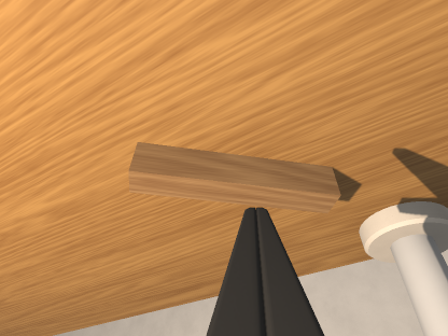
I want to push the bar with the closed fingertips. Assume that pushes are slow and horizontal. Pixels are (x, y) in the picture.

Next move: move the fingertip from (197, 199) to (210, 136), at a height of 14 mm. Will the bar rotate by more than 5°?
Yes
